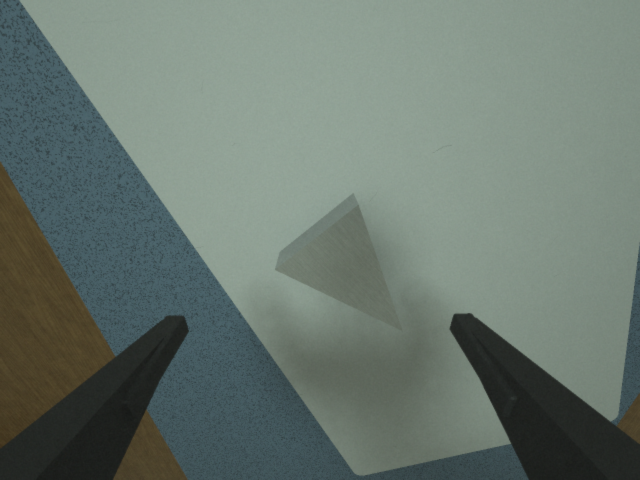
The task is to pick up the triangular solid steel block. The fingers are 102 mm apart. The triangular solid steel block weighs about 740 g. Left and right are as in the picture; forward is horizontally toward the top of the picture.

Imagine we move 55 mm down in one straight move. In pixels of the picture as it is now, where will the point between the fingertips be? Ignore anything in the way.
[318, 253]

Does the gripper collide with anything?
No.

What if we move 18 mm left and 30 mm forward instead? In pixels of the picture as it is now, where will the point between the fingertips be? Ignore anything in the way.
[266, 255]

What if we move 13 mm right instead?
[352, 322]

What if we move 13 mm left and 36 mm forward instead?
[278, 238]

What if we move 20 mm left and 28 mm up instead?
[250, 390]

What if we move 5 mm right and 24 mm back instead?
[331, 364]

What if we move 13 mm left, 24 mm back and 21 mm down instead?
[293, 329]

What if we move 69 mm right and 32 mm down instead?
[456, 275]

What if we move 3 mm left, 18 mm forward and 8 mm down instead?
[312, 270]
